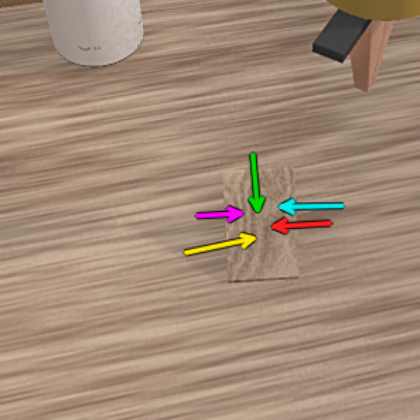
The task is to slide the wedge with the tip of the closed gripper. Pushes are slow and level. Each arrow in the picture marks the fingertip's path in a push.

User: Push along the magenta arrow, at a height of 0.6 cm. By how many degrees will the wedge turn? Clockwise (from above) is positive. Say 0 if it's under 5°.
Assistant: 24
